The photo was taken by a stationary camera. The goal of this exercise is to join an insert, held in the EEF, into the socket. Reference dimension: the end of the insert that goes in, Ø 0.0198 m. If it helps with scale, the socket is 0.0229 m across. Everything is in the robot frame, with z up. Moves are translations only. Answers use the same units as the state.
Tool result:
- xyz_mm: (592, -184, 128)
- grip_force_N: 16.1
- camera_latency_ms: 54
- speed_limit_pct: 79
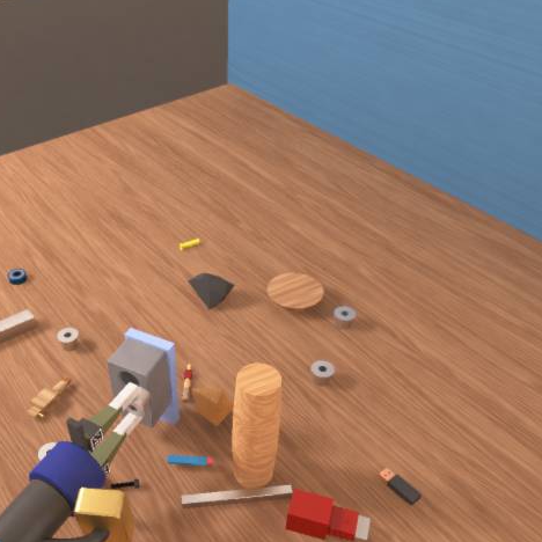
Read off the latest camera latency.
54 ms

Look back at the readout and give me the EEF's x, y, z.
(592, -184, 128)
